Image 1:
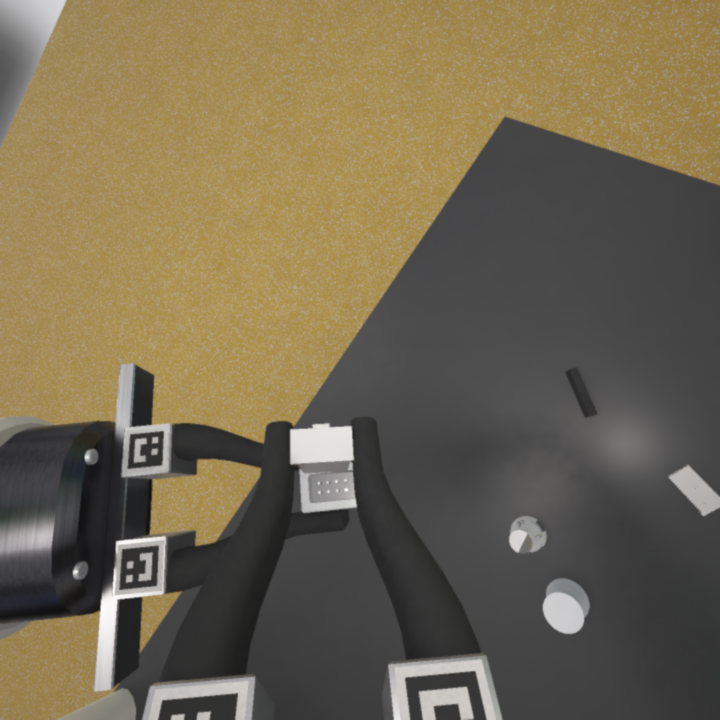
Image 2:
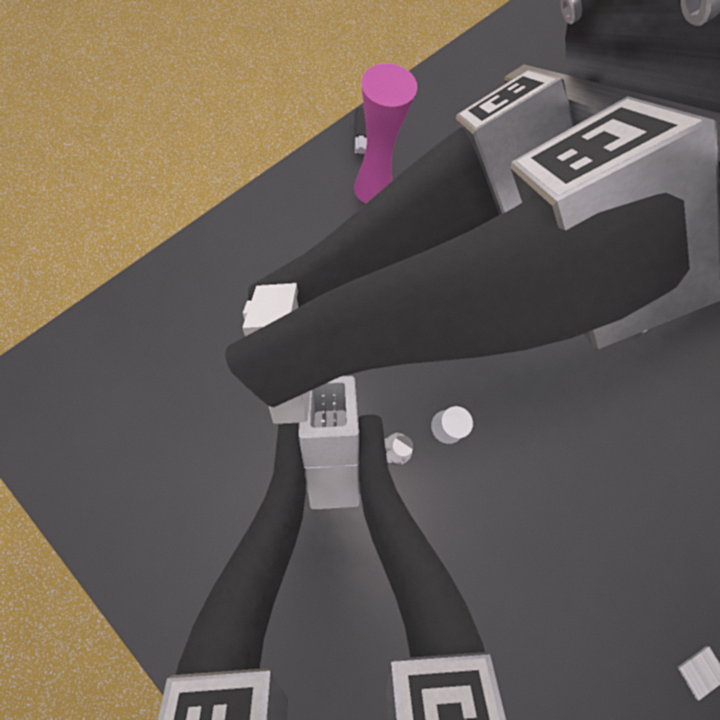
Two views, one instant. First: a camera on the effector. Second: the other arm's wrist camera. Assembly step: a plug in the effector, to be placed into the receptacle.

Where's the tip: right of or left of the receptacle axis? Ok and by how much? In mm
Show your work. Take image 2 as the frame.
Tip at [293, 401], receptacle at [328, 403]
Gap along the axis ≈ 3.0 mm
Pushed straight in, it lands at [294, 409]
Its miss has a component of 34.2 px left
Scale that way ≈ 3.85 px/mm
Offset = 34.2 / 3.85 = 8.9 mm
Answer: left, 8.9 mm

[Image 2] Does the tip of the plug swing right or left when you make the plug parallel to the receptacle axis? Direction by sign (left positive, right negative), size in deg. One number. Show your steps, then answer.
Tip at [293, 401]
20 mm back along its center line: [279, 338]
If it were straight, that would be at [283, 340]
The difference has a component of 4.3 px left
At about 4.53 px/mm, that's 4.3 / 4.53 = 0.9 mm
Its tail end leans asin(0.9 / 20) = 3° that way, so its tip points right
Answer: +3

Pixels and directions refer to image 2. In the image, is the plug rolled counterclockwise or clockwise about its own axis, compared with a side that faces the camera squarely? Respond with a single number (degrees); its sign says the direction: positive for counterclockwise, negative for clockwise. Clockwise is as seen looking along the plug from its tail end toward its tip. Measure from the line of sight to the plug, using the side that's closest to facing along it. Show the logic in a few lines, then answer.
Across its tip, its midline runs from [276, 402] to [310, 400]
Square to the camera, that would run from [276, 405] to [309, 397]
So it's rolled about 14° clockwise
Answer: -14

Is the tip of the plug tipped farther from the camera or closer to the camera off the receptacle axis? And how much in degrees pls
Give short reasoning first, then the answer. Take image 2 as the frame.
Tip at [293, 401]
20 mm back along its center line: [279, 338]
If it were straight, that would be at [283, 340]
The difference has a component of 2.2 px farther from the camera
At about 2.73 px/mm, that's 2.2 / 2.73 = 0.8 mm
Its tail end leans asin(0.8 / 20) = 2° that way, so its tip points closer to the camera
Answer: closer, 2 degrees

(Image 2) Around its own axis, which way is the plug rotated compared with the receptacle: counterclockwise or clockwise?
clockwise

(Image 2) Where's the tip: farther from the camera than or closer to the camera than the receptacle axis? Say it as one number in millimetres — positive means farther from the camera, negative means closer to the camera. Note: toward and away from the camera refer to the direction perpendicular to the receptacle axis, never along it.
-0.4

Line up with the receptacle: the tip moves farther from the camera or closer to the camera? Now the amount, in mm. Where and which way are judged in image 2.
farther, 0.4 mm
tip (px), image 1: [325, 459]
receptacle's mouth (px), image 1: [332, 486]
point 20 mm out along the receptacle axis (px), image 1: [328, 485]
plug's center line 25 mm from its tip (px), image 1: [322, 447]
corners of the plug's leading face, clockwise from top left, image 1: [302, 447], [347, 445], [348, 471], [302, 473]
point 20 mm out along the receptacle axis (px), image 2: [323, 344]
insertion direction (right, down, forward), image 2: [0.01, 0.75, 0.66]
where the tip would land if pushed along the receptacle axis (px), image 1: [325, 459]

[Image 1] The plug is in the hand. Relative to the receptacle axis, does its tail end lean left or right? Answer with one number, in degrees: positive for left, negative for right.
-2

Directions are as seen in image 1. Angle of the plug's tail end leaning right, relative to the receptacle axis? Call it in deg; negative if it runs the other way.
+2

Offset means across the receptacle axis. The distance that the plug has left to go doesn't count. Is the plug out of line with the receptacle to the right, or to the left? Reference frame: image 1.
left

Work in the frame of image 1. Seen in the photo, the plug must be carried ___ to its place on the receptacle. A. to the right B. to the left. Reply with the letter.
A

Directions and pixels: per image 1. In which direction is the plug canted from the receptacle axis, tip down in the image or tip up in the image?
down

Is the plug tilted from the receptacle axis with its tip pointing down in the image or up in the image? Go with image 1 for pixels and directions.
down
